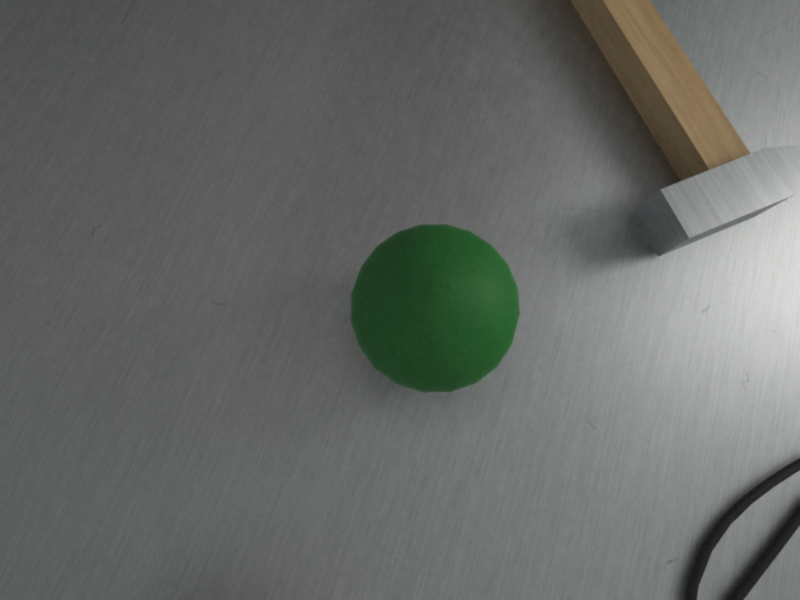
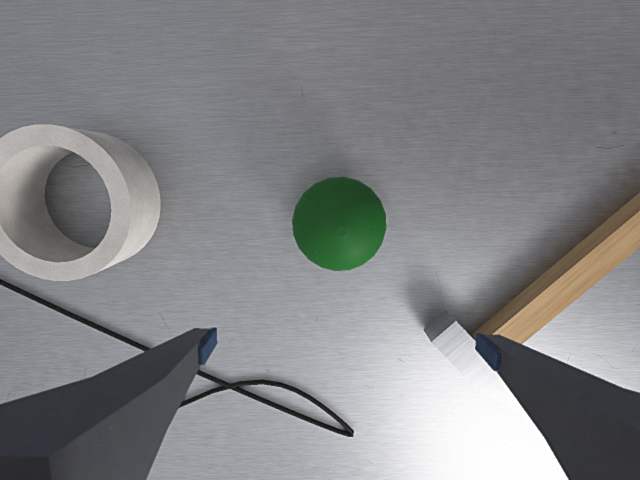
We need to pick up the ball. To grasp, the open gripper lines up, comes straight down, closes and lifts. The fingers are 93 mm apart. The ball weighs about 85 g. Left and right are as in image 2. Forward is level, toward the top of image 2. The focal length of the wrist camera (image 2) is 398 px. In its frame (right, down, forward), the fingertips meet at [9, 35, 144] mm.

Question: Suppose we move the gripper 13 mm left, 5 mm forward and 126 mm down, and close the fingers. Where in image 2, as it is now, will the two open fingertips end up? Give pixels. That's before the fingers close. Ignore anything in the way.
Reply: [246, 252] and [385, 255]

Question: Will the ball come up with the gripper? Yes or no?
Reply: No

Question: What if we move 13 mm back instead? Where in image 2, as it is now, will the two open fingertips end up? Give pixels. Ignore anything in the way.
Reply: [219, 370] and [472, 375]

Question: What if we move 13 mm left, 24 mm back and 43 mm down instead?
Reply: [215, 345] and [409, 349]

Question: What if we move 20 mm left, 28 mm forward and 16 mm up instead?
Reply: [136, 272] and [437, 278]

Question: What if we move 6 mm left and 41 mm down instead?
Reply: [227, 299] and [429, 303]
